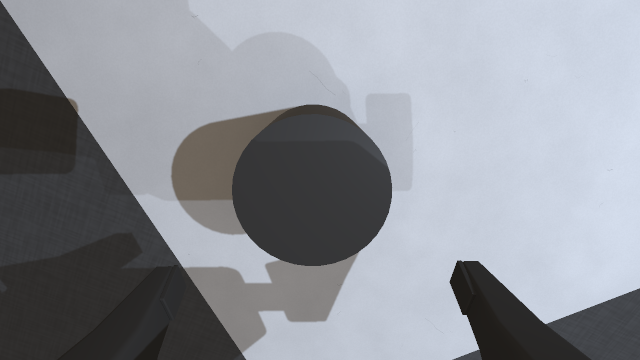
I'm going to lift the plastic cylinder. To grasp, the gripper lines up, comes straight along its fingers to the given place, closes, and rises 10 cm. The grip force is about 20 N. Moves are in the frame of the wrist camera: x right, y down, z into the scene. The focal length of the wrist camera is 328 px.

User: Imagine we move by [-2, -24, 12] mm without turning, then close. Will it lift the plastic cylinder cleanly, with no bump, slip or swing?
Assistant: Yes
